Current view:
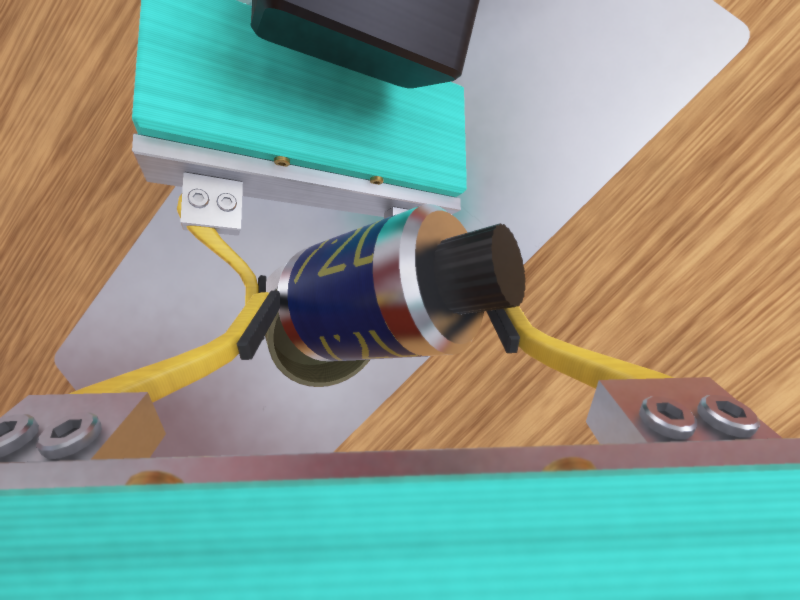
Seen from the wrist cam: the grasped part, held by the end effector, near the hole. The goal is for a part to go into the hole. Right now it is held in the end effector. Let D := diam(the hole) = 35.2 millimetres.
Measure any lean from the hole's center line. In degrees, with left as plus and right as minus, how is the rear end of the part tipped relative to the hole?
-28°
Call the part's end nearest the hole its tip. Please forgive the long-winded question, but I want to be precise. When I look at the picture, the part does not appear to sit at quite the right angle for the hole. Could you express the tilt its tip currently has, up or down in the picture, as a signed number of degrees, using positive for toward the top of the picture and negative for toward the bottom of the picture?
-17°
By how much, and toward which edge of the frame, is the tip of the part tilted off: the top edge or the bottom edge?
17° toward the bottom edge
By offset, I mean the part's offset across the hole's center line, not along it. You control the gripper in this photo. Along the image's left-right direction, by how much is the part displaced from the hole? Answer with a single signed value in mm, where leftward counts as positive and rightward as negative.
+4.5 mm
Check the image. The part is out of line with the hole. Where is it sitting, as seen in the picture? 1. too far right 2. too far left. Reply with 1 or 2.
2
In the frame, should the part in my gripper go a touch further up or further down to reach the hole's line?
down
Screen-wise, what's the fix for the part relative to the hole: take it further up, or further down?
Take it further down on the screen.
